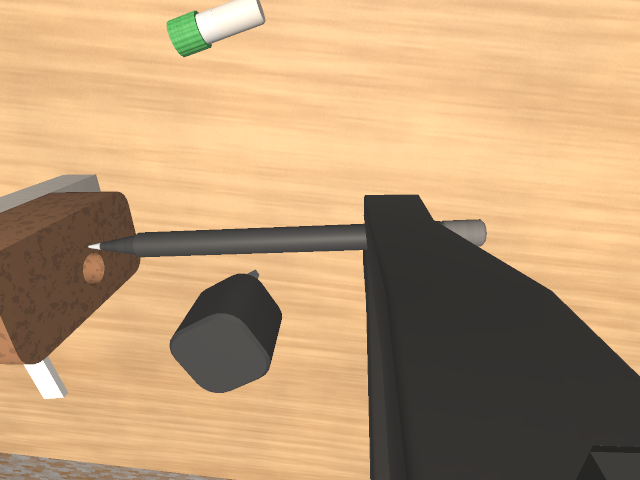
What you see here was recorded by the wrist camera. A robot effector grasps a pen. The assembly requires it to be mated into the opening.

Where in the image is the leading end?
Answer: x=89, y=246
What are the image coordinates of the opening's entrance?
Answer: x=94, y=269
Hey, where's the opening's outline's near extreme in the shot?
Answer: x=83, y=269
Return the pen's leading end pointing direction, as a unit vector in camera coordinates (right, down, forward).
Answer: [-1.00, 0.04, 0.09]
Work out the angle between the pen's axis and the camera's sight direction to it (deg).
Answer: 53.4°
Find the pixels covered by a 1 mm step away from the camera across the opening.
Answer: 1.7
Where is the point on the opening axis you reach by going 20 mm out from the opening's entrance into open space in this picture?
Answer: x=142, y=269
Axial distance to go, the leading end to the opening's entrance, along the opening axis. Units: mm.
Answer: 1 mm
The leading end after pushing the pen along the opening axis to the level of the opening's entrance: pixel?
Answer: x=86, y=246
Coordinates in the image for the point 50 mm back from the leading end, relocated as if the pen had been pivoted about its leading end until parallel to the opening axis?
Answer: x=215, y=246
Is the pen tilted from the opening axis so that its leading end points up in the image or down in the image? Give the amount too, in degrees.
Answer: down, 1.6°
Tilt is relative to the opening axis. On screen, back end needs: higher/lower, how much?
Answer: Lower, 1.6°
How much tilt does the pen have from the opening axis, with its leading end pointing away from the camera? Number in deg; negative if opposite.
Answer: 1.6
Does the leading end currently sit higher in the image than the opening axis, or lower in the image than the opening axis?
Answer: higher
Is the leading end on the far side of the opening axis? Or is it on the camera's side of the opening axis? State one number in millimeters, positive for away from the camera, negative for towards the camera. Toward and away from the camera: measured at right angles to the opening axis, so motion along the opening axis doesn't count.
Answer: -5
